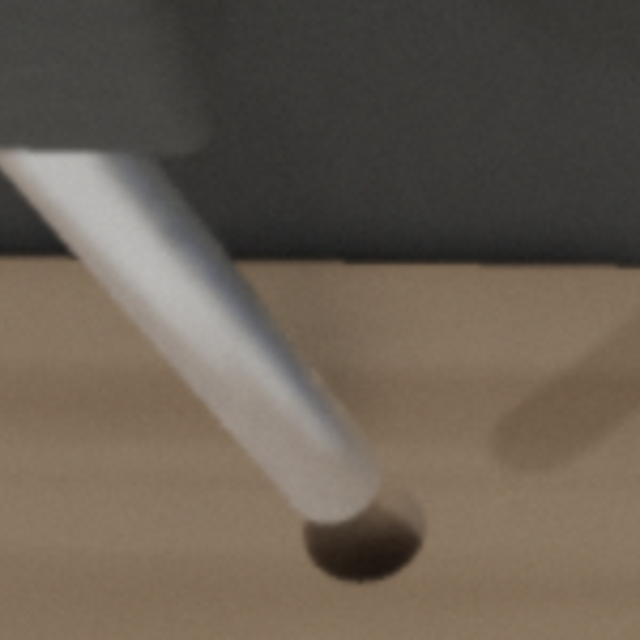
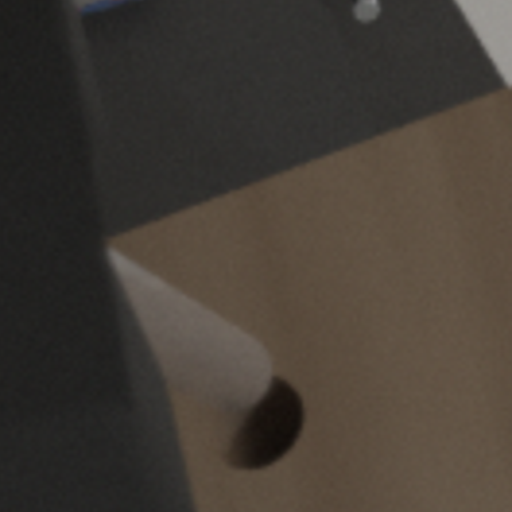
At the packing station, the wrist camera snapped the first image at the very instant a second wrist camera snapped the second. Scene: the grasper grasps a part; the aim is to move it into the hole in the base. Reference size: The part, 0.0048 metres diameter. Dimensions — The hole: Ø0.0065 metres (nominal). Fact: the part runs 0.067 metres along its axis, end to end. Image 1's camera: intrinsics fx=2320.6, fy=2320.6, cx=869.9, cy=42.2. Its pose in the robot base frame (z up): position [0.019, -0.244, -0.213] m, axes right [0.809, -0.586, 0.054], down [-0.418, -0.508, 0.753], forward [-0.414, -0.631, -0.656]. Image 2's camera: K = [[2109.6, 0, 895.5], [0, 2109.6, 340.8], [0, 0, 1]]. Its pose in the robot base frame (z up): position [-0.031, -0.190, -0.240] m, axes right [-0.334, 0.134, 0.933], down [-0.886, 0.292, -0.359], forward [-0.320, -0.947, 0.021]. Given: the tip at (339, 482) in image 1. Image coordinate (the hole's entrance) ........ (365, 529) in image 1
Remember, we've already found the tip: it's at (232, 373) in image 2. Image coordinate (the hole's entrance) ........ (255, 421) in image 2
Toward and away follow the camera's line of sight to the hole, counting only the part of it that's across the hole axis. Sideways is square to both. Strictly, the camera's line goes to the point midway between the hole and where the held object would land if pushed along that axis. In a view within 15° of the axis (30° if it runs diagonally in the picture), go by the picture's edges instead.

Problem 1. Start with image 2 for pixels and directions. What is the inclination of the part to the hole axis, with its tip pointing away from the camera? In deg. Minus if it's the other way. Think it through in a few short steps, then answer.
If it were straight, the part would be seen about 32° from end-on
It's seen about 17° from end-on
Its back end leans 32 - 17 = 15° nearer to the camera, so its tip points further from the camera
=> 15

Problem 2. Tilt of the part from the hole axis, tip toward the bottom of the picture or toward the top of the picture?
up
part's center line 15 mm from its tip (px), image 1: (224, 341)
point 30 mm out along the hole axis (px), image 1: (323, 187)
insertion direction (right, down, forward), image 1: [-0.10, 0.66, 0.75]
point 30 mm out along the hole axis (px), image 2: (14, 219)
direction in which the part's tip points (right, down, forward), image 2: [-0.05, 0.16, 0.99]
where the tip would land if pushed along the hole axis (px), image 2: (285, 419)
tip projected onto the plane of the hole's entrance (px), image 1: (350, 561)
